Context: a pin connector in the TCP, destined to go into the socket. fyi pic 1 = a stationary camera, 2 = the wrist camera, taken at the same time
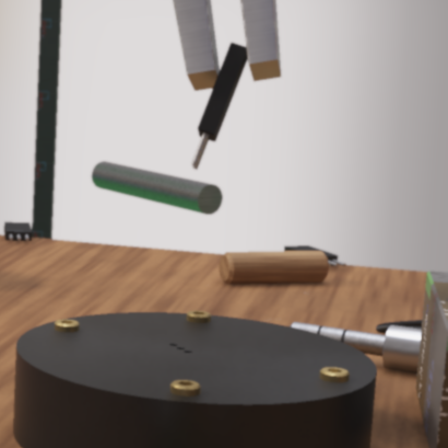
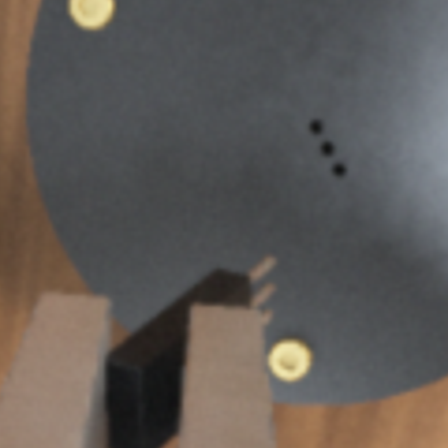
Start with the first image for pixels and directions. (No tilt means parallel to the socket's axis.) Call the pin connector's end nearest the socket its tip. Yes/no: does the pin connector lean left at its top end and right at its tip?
no

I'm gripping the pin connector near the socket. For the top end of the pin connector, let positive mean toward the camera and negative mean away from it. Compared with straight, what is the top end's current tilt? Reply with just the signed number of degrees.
-13.9

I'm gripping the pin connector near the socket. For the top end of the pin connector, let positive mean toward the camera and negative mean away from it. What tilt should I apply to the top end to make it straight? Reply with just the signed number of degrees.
13.9

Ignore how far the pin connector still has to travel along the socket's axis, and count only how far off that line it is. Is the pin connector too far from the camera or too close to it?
Too far from the camera, by 11.4 mm.

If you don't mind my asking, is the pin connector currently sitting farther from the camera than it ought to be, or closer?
farther

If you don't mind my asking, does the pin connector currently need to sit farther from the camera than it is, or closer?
closer
